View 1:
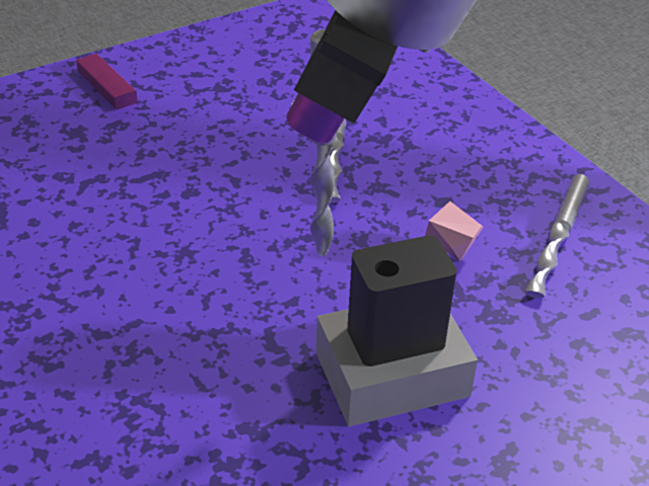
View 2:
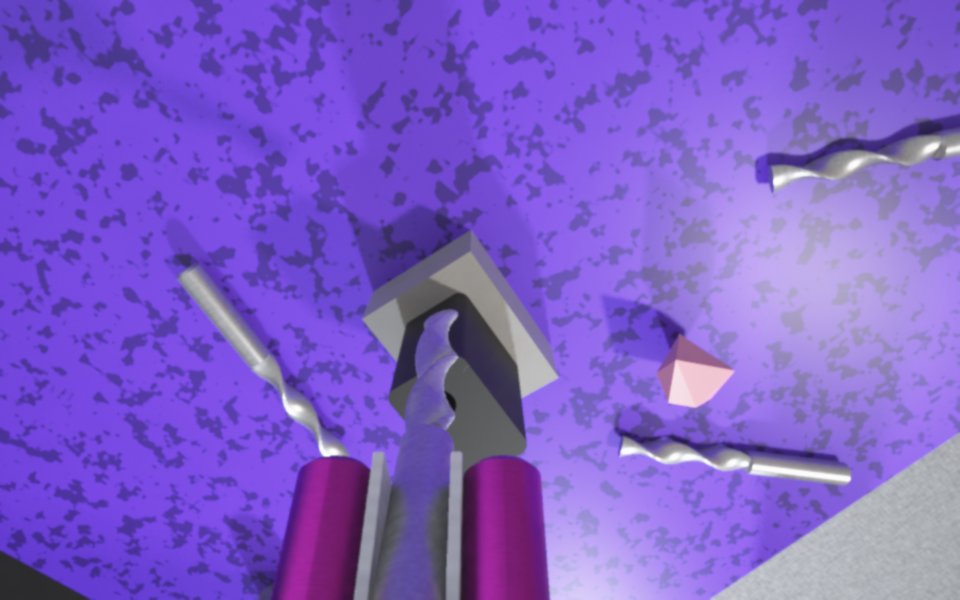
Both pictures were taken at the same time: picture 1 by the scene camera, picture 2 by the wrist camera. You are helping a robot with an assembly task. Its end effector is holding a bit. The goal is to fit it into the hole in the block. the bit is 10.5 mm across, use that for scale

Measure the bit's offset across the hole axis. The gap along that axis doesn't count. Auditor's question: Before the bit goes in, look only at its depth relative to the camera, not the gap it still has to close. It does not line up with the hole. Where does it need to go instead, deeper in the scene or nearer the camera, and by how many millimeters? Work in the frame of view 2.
Deeper in the scene, 29.9 mm
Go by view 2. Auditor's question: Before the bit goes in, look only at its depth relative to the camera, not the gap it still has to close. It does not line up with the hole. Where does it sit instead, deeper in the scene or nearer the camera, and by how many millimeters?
Nearer the camera, 29.9 mm
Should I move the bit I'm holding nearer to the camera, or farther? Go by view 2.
I should move it farther.
